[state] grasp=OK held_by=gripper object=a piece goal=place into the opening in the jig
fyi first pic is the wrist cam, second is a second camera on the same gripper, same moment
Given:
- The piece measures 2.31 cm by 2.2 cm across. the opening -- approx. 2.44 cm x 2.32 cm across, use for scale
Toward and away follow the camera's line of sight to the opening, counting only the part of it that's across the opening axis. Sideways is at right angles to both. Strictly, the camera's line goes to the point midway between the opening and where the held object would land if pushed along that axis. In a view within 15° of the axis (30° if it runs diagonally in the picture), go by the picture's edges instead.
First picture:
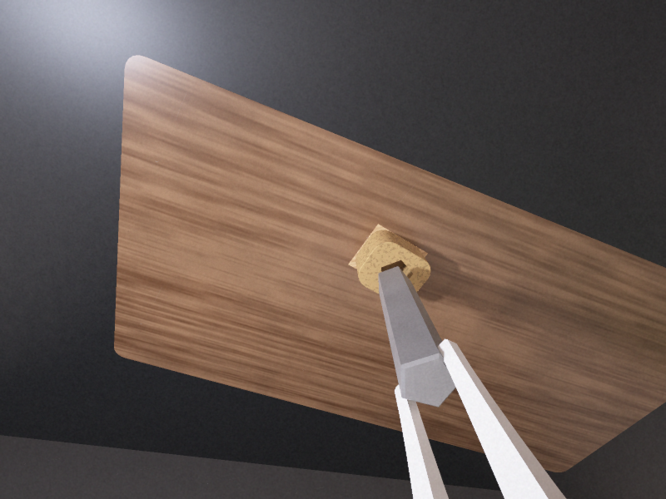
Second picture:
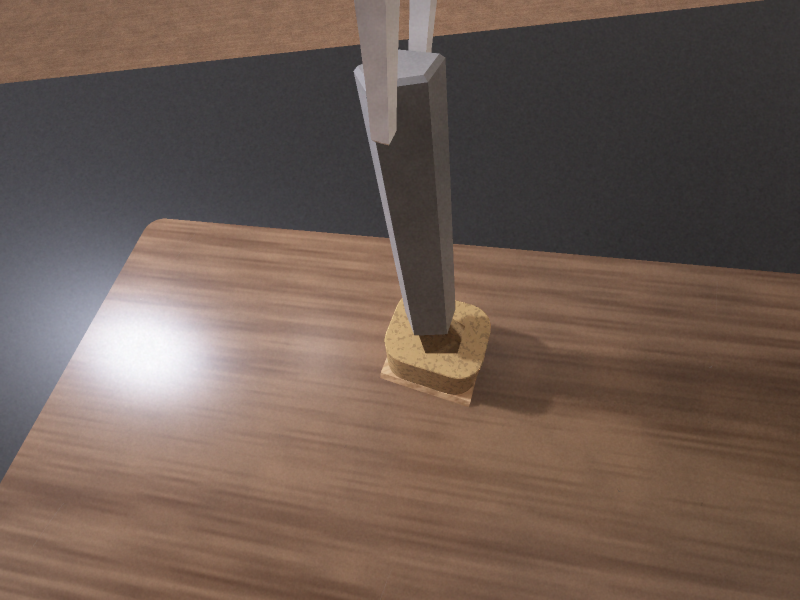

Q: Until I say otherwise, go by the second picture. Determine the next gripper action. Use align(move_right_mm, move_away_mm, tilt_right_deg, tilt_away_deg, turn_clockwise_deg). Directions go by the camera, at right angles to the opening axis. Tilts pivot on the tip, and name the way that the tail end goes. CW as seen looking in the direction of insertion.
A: align(5.4, -0.4, 7, -7, 0)
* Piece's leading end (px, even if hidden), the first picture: [392, 281]
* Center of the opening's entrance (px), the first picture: [395, 275]
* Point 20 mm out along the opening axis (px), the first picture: [401, 289]
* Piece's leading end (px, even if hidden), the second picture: [430, 318]
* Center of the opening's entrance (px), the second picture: [440, 333]
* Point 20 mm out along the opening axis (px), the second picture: [443, 313]
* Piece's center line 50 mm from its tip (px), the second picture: [419, 234]
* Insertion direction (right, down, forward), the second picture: [0.04, 0.52, 0.85]
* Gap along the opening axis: 13.3 mm
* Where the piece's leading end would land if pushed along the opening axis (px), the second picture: [429, 331]
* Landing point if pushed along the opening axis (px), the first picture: [389, 272]
